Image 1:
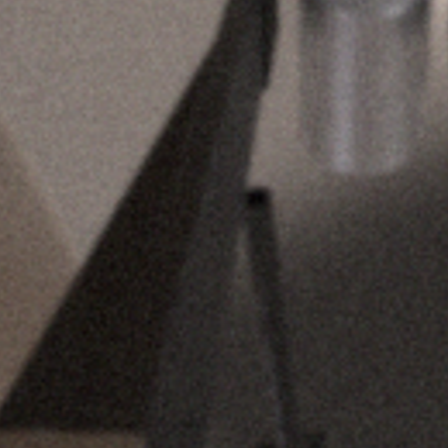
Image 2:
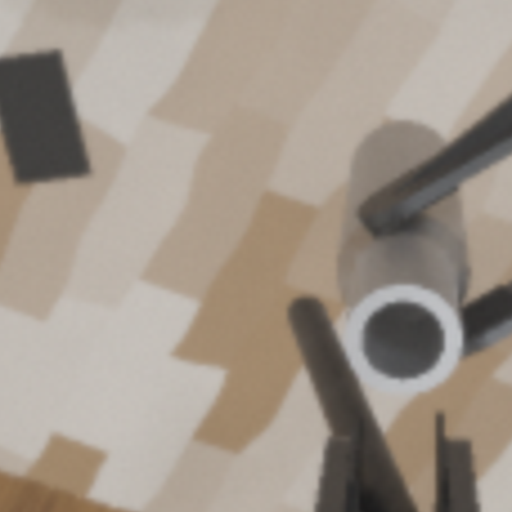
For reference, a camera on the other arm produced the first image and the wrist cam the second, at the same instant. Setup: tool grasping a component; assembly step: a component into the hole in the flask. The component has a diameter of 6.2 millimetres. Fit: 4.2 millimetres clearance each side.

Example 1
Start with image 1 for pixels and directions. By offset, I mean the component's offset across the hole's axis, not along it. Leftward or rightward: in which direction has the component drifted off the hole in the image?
Leftward
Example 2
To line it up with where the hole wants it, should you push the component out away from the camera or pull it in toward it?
Pull in
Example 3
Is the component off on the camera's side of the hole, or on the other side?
the other side
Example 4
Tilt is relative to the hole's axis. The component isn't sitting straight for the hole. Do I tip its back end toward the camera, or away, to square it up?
Away
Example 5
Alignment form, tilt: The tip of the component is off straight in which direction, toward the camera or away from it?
The tip is off straight by 10° away from the camera.
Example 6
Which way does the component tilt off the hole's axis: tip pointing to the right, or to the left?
left
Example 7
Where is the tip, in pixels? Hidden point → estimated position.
(255, 197)
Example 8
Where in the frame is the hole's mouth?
(361, 128)
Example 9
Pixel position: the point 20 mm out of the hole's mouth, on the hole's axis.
(359, 212)
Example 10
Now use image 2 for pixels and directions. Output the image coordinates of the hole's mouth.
(403, 340)
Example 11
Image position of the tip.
(306, 314)
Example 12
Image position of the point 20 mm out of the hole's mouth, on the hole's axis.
(402, 383)
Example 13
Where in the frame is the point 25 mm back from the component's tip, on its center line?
(330, 371)
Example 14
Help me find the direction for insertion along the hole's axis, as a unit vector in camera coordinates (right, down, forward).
[0.00, -0.37, 0.93]
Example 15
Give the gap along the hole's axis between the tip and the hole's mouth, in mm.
24.2
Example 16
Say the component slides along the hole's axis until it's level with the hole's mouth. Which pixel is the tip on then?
(315, 267)
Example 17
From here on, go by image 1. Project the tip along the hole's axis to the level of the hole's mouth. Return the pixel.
(250, 97)
